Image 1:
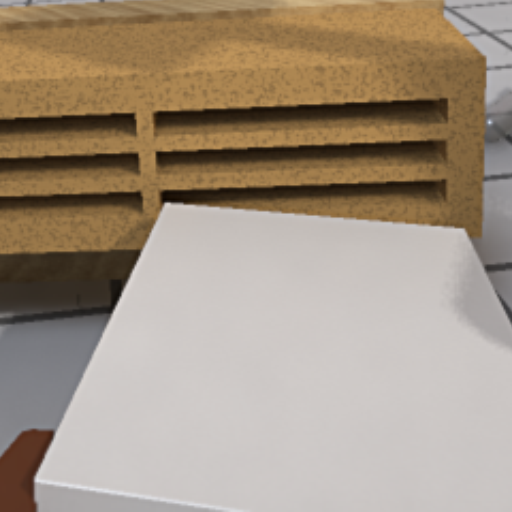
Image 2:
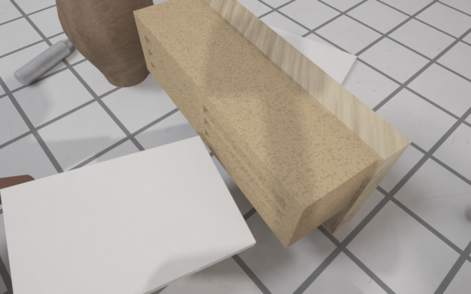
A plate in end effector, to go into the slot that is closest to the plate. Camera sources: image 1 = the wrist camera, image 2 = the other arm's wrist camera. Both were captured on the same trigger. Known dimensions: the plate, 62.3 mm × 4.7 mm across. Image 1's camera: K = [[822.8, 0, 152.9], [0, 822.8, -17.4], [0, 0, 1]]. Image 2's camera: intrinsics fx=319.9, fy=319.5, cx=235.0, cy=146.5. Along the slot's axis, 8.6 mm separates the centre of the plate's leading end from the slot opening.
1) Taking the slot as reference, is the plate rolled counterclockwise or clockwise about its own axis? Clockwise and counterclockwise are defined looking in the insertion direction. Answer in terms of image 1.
Clockwise

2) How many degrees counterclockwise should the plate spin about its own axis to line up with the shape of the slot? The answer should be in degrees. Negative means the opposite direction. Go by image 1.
4

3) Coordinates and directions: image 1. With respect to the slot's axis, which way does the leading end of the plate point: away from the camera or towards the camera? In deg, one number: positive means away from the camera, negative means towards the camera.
10

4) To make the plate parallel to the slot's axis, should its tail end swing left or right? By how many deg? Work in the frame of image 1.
5° right

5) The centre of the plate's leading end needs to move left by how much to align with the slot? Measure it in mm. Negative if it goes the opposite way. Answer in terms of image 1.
0
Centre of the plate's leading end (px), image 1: (309,225)
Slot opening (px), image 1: (301,197)
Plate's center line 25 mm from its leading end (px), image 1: (310,277)
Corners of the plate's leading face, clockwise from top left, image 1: (165,202), (463,228), (462,250), (164,223)
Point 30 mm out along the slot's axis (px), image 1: (319,275)
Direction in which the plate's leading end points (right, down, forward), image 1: [0.18, -0.09, 0.98]
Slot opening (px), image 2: (238,174)
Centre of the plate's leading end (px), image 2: (224,186)
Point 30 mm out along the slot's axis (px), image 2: (184,205)
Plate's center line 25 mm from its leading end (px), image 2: (175,203)
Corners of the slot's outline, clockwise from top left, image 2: (204,129), (279,223), (277,228), (205,135)
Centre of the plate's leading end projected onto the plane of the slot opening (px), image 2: (239,177)
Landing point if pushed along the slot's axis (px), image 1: (304,205)

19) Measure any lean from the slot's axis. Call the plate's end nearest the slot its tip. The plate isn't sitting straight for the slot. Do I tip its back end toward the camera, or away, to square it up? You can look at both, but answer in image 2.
Away

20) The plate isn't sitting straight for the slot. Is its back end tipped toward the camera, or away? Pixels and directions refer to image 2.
Toward
